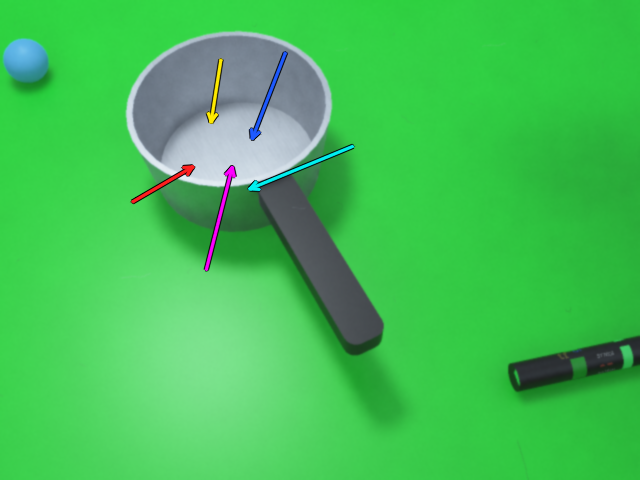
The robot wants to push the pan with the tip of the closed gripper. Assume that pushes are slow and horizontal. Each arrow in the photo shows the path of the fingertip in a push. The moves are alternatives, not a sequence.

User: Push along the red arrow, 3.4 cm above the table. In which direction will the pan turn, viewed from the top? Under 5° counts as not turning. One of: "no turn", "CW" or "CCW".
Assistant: no turn

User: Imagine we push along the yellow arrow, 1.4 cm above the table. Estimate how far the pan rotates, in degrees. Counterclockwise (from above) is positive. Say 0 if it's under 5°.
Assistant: 7
